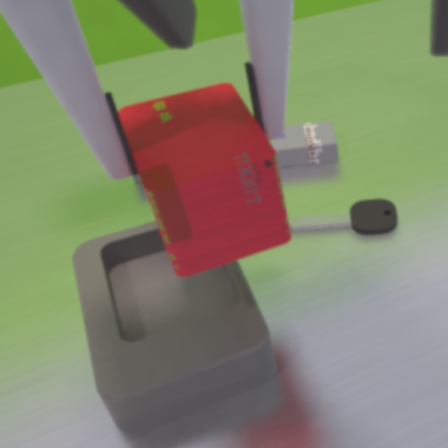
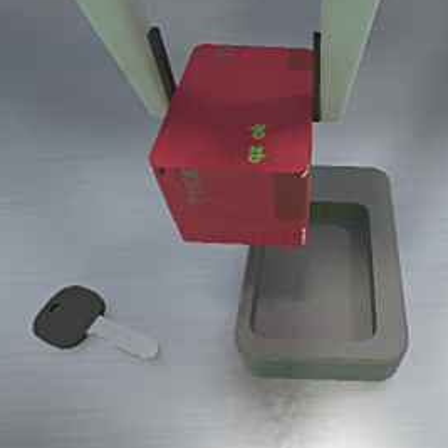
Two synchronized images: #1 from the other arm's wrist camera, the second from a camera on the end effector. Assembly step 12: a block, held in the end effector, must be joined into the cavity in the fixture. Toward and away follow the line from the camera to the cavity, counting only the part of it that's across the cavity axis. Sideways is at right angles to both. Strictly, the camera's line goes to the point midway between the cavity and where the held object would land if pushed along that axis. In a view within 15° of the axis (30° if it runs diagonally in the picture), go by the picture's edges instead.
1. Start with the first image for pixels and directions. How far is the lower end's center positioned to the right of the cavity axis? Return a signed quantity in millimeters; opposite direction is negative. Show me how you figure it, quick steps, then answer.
Lower end at (216, 214), cavity at (167, 273)
Gap along the axis ≈ 33.9 mm
Pushed straight in, it lands at (233, 278)
Its miss has a component of 61.3 px to the right
Scale that way ≈ 2.57 px/mm
Offset = 61.3 / 2.57 = 23.9 mm
Final answer: 23.9

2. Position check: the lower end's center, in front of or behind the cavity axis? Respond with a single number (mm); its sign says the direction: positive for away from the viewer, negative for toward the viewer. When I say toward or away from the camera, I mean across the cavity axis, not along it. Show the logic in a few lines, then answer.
The first image: lower end at (216, 214), cavity at (167, 273)
The second image: lower end at (253, 176), cavity at (315, 261)
Let g be the gap along the axis, d the offset away from the first image's camera, and s the offset to the right in the first image
s ≈ 23.8 mm
In the first image it looks 15.5 mm out along the axis: 0.75 g + 0.66 d - 0.04 s = 15.5
In the second image it looks 29.8 mm out along the axis: 0.49 g - 0.87 d + 0.06 s = 29.8
Solving: g = 33.9 mm, d = -13.5 mm
Final answer: -13.5

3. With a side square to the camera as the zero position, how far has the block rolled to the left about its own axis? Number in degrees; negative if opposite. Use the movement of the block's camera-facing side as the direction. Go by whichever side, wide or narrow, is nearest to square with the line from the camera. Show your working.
Across its lower end, its midline runs from (160, 231) to (269, 197)
Square to the camera, that would run from (159, 227) to (271, 200)
So it's rolled about 5° to the right
Final answer: -5
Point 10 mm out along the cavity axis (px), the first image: (161, 255)
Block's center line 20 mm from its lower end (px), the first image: (204, 169)
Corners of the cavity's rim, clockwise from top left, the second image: (266, 199), (368, 202), (378, 342), (247, 337)
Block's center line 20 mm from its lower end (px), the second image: (248, 137)
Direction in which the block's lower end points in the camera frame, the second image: [-0.03, 0.66, 0.75]
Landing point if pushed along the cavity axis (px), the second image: (262, 229)

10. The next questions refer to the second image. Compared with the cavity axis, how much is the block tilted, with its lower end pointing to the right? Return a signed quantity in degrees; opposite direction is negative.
-1
